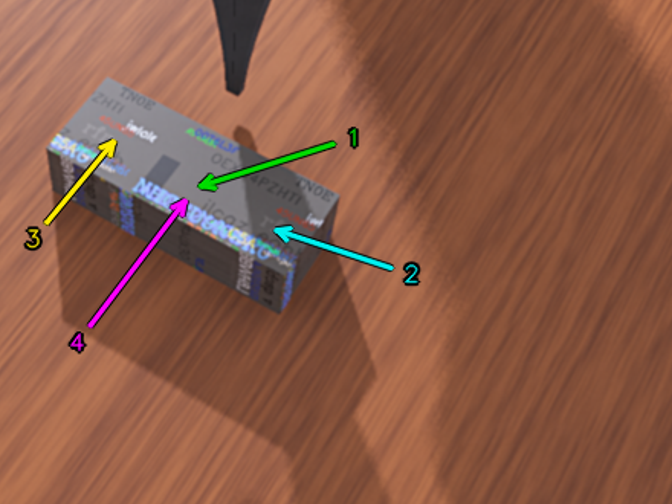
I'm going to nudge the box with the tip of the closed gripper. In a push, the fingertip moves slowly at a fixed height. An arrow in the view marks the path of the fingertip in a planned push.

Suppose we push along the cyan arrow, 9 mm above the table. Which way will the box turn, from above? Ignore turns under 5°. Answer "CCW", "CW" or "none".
none
